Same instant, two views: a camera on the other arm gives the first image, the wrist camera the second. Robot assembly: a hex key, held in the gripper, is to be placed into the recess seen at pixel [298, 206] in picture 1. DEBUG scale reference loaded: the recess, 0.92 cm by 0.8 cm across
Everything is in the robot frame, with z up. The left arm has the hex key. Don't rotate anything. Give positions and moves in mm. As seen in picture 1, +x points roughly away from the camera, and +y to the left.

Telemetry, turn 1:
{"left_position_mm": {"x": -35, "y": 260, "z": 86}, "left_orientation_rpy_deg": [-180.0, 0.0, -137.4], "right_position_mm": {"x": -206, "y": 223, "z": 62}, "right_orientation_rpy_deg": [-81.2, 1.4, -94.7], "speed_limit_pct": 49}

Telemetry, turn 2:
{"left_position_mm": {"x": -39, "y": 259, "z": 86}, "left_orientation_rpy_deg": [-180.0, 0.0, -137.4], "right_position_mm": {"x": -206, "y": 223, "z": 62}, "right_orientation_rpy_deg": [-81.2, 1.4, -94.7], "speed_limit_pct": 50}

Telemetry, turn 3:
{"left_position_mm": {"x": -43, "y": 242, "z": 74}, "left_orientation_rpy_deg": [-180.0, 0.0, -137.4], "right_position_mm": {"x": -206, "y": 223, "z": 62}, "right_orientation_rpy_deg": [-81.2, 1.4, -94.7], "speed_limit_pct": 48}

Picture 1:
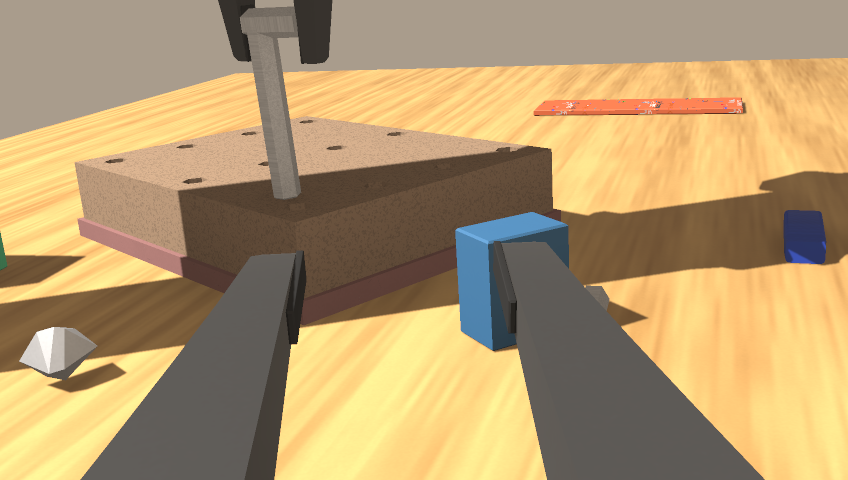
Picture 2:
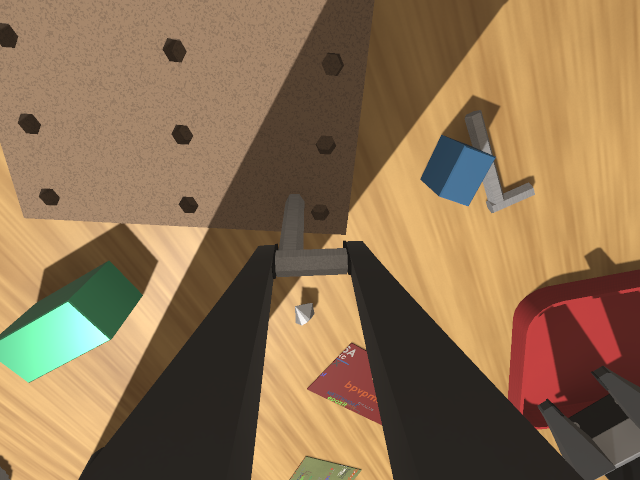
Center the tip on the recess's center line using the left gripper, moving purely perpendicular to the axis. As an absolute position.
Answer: {"x": -56, "y": 239, "z": 74}

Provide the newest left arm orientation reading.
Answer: [-180.0, 0.0, -137.4]

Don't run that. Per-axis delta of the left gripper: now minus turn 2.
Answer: {"x": -4, "y": -17, "z": -12}

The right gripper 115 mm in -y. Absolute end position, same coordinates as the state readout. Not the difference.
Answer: {"x": -206, "y": 108, "z": 62}
